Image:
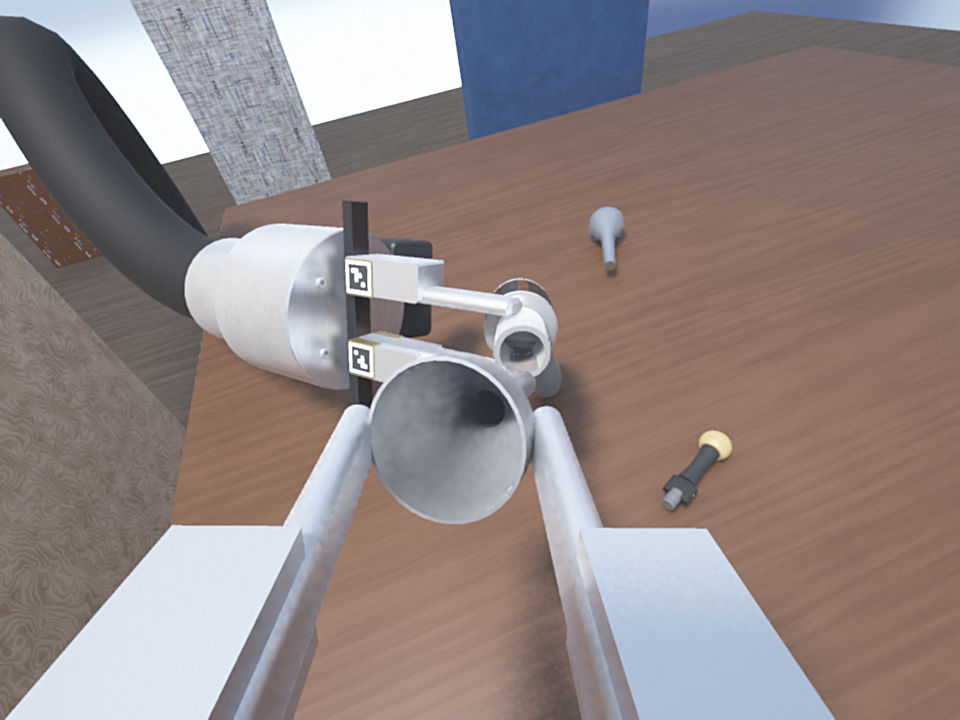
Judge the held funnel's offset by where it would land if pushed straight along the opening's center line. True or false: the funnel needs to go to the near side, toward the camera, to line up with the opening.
True
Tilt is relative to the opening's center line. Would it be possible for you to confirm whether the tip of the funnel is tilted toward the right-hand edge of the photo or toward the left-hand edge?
It is tilted toward the right-hand edge.
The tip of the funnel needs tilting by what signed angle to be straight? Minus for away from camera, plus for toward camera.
+12.0°
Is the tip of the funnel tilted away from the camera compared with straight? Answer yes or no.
yes
